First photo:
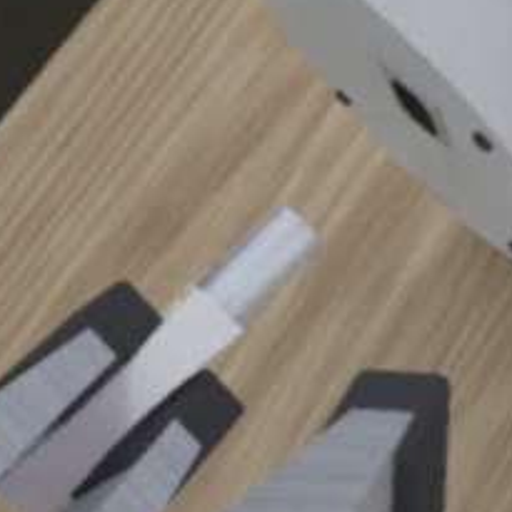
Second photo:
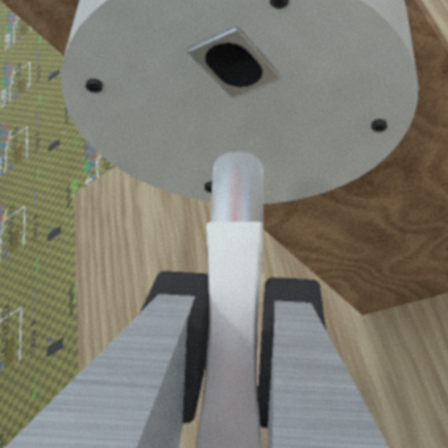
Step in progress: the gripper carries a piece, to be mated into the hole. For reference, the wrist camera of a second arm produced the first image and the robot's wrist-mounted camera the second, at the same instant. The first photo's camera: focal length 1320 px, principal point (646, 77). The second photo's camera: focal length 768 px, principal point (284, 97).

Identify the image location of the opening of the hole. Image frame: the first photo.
(414, 108)
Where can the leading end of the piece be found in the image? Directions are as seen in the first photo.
(301, 224)
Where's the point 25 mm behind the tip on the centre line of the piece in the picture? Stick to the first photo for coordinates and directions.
(189, 332)
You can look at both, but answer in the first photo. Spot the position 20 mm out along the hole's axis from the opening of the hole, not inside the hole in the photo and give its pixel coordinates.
(328, 186)
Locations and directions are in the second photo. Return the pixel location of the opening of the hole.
(234, 65)
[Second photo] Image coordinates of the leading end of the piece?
(238, 172)
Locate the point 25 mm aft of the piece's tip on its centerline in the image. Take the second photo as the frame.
(235, 280)
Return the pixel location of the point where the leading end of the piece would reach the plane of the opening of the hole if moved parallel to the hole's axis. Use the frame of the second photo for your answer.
(243, 77)
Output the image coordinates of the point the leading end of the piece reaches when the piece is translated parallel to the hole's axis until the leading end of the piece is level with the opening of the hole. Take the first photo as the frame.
(417, 118)
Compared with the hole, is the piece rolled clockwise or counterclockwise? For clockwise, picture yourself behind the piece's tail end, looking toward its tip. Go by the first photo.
Clockwise
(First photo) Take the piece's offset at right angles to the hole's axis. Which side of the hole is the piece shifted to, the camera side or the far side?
The far side, 4.0 mm.
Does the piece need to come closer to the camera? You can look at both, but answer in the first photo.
Yes.
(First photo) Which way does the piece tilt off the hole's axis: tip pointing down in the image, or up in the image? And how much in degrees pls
1 degree up
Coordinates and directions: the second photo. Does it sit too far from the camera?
Yes.
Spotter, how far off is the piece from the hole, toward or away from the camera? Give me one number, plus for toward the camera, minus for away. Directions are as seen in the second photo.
-3.7 mm
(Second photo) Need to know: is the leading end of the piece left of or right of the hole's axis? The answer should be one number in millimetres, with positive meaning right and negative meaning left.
2.3
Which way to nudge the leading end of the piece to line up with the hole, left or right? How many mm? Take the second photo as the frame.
2.3 mm left
